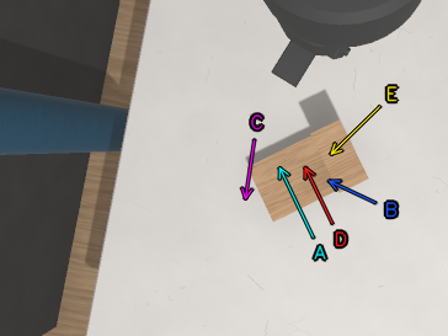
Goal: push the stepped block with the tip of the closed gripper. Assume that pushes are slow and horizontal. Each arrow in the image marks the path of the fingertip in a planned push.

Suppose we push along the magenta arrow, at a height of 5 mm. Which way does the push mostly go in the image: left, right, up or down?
down

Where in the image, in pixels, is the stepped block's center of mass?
[320, 164]

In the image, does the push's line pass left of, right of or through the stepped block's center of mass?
Left of it

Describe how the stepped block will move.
It slides, and turns counterclockwise by about 25° (seen from above).
